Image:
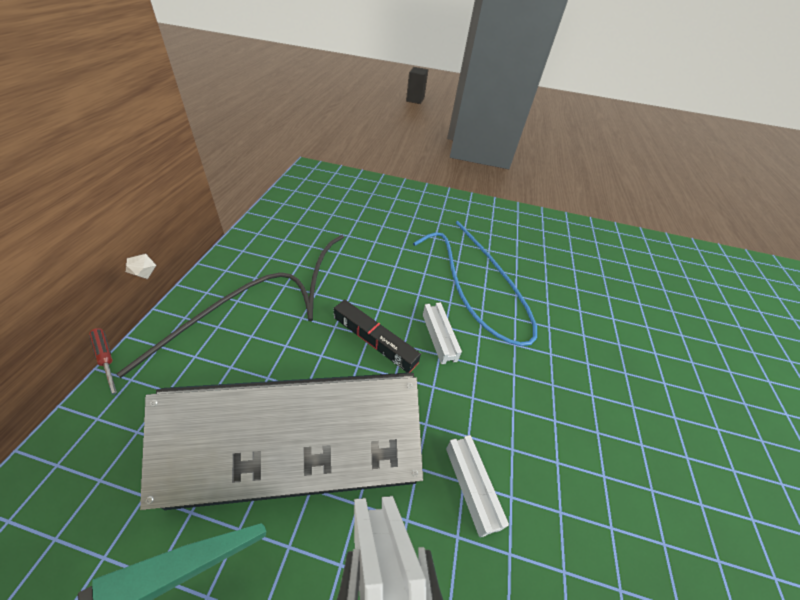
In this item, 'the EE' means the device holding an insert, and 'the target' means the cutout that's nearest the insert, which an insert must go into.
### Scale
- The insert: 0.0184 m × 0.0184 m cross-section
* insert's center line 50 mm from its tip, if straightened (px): (387, 586)
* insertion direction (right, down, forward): [-0.13, 0.16, 0.98]
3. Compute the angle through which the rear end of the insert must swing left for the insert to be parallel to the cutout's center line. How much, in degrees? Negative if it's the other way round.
+0.8
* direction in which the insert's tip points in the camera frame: [-0.14, 0.18, 0.97]
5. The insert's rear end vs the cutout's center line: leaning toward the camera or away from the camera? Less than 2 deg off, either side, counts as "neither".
neither
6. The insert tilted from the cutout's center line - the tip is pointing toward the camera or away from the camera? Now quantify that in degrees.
away, 1.1 deg
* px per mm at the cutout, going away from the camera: 1.5
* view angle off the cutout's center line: 16.8 deg
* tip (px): (373, 518)
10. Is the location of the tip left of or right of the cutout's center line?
left
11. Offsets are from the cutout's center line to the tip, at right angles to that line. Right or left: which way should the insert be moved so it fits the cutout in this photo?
right
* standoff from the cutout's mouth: 82 mm
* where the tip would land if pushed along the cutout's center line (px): (363, 463)
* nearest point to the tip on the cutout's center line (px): (404, 502)
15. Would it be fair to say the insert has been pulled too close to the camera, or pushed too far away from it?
pushed
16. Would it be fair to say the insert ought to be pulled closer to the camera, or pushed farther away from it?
pulled
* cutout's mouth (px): (384, 454)
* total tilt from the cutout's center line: 1.4 deg
